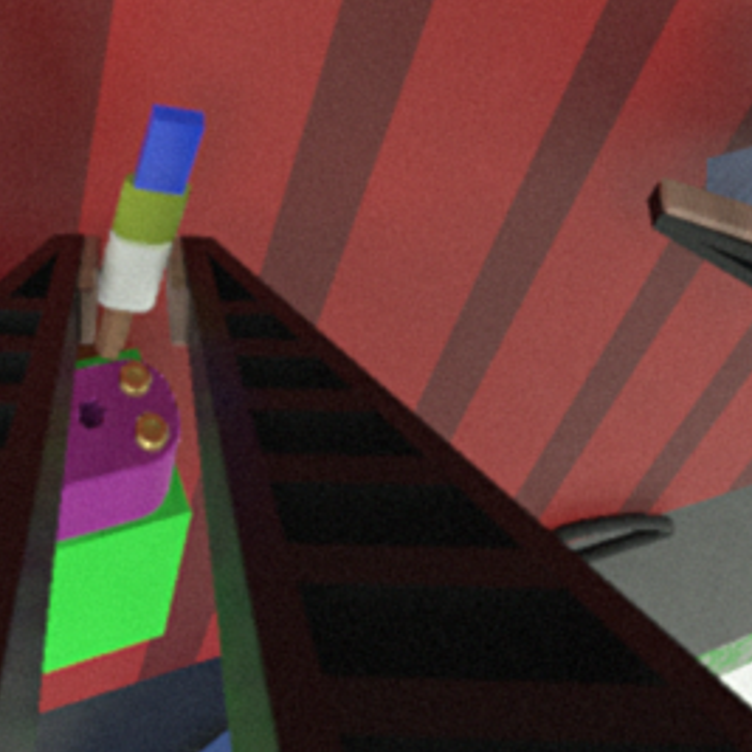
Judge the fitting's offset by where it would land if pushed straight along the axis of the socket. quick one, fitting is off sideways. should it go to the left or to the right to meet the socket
to the left

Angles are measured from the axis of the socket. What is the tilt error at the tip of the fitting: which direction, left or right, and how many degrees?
Left, 5.7°

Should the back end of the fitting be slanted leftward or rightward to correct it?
It should be slanted leftward.

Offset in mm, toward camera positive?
-2.9 mm

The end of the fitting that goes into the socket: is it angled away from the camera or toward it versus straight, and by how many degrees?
Away from the camera, 1.9°

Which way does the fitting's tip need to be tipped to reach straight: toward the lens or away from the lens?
Toward the lens, by 1.9°.

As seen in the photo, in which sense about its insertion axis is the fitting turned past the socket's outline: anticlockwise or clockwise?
clockwise

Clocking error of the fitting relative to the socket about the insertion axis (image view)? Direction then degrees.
CW 17.5 deg

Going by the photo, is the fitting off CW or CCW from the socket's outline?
It's off 17.5° CW.
